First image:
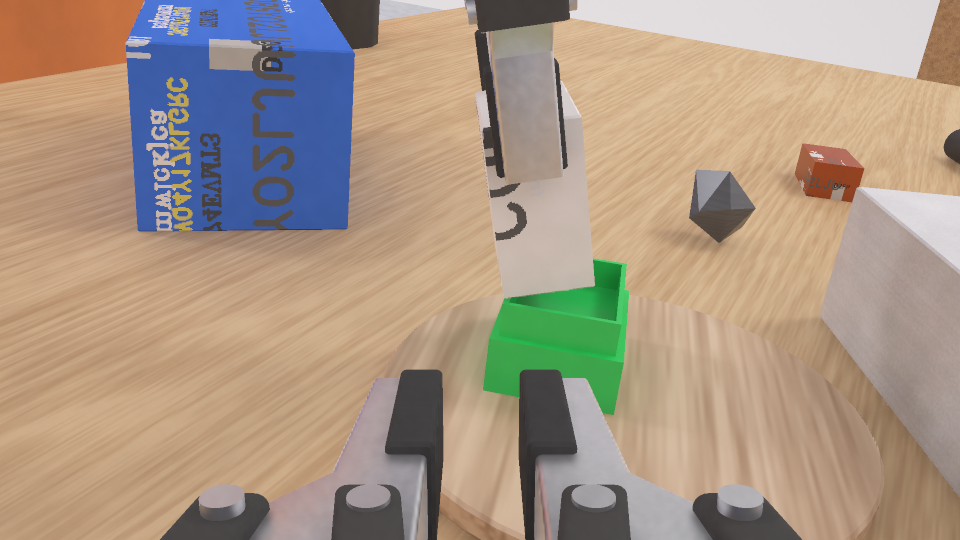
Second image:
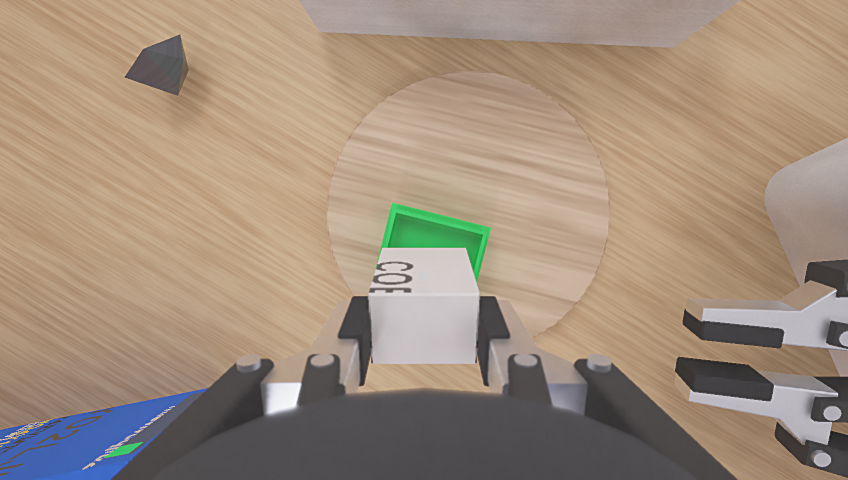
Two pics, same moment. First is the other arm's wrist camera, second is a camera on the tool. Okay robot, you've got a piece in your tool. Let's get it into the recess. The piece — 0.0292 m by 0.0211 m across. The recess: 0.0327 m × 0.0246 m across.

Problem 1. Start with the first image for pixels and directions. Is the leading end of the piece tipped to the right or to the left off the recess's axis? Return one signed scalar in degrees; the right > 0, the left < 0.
12
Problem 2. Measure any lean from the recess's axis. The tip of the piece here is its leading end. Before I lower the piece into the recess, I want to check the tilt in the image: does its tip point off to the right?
Yes
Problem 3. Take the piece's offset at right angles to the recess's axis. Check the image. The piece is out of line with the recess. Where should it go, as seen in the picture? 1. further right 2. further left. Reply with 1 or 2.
1
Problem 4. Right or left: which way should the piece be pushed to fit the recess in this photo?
It should be pushed to the right.
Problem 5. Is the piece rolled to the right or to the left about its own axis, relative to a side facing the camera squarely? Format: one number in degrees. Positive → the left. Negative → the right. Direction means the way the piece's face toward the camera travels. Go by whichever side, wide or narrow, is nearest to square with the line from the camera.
-4
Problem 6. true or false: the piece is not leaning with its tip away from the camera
false
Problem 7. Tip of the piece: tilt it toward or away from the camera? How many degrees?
Toward, 4°
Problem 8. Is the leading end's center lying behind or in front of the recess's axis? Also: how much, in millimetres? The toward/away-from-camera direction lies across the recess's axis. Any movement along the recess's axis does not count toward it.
1 mm behind
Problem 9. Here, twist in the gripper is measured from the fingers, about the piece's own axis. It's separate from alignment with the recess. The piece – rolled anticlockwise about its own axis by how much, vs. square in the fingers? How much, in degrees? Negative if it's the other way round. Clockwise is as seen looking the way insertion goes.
0
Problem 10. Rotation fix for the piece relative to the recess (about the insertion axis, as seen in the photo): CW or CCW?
CW
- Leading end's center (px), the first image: (542, 265)
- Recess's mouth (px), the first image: (569, 282)
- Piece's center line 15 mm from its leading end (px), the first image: (535, 209)
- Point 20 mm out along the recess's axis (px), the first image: (581, 206)
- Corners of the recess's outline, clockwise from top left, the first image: (528, 249), (621, 264), (616, 321), (509, 302)
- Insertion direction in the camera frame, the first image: [-0.10, 0.91, 0.40]
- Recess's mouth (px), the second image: (431, 256)
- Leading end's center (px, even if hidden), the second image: (424, 275)
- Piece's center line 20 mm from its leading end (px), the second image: (424, 298)
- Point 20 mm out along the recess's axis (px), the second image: (430, 261)
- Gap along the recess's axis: 3 mm
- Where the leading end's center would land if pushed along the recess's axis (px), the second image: (424, 274)
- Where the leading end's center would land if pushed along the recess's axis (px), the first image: (540, 276)
